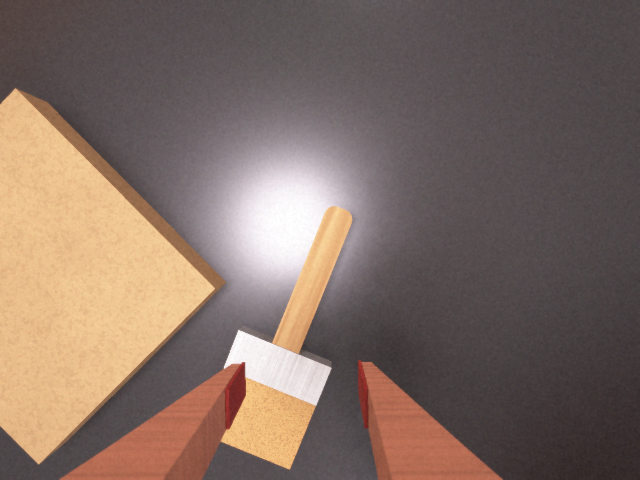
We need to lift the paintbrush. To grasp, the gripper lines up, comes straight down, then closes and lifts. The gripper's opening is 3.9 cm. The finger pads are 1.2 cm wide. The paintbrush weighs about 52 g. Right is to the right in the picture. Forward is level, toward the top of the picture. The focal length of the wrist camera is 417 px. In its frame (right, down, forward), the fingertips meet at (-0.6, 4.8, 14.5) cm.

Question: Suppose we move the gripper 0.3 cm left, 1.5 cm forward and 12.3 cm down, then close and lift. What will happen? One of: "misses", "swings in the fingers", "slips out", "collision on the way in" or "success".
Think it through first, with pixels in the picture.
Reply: Open fingertips: (278, 286) and (339, 285)
Their height above the table: 0.6 cm
Way in: clear.
The fingers overlap it by 0.6 cm from their tips.
Width at the pads: 2.3 cm
Once gripped, the pads press on it head-on.
Weight: about 52 g
Center of mass: (281, 357), 5.0 cm horizontally from the middle of where it's gripped
The pads can hold that.
Answer: success

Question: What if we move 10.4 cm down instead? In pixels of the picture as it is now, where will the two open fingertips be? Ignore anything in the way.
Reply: (280, 315) and (345, 314)

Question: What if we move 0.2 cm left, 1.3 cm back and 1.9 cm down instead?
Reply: (249, 394) and (348, 393)
